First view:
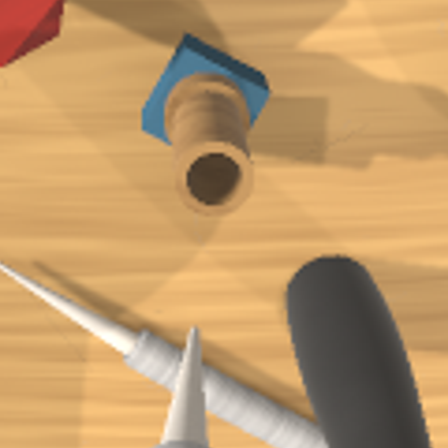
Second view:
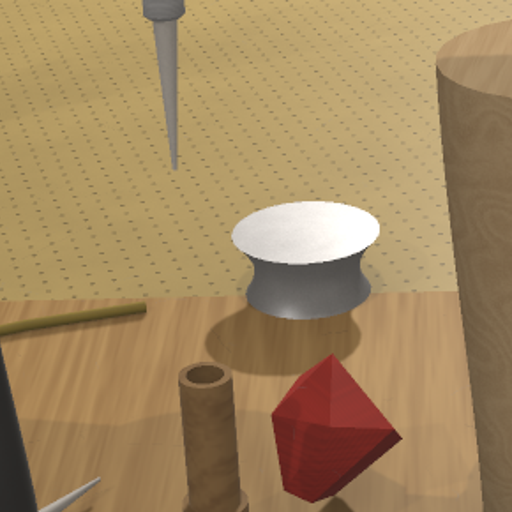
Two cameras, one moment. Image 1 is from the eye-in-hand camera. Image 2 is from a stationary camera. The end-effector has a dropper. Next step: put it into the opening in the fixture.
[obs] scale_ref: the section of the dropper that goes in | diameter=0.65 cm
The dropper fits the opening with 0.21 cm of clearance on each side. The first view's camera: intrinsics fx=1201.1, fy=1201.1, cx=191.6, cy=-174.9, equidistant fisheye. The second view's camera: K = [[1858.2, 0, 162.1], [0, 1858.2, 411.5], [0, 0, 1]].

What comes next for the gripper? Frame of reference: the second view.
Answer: Tilt the dropper's back end 3 deg toward the camera, pivoting on its tip. Shift the dropper 3.5 mm right and 5.6 mm toward the camera. Then slide it straight in.
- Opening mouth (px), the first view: (214, 179)
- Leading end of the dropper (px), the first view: (195, 330)
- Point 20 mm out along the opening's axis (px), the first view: (219, 213)
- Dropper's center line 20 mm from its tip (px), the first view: (189, 393)
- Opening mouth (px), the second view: (205, 374)
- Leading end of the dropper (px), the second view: (175, 169)
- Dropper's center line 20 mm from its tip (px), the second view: (169, 96)
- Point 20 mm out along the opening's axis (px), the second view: (199, 310)
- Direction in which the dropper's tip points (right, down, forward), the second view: [0.07, 0.89, 0.45]
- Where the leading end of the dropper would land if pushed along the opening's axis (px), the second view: (191, 366)
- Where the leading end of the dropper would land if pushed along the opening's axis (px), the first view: (188, 200)
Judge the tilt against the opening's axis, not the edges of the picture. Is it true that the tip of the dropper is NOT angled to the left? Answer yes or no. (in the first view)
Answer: yes
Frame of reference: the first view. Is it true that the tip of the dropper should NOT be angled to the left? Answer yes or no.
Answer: no
